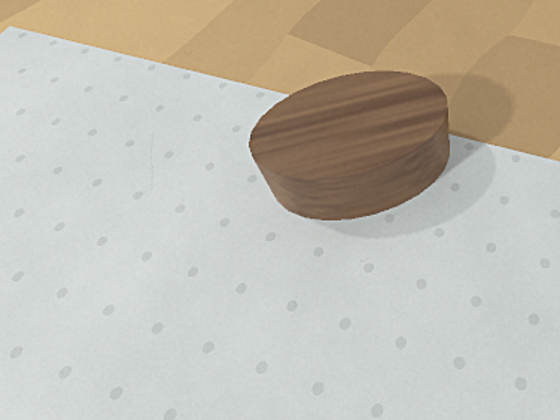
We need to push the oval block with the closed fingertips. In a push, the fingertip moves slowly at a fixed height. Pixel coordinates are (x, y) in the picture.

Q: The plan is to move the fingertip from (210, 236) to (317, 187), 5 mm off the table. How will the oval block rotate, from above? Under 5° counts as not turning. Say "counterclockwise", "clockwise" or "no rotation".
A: no rotation
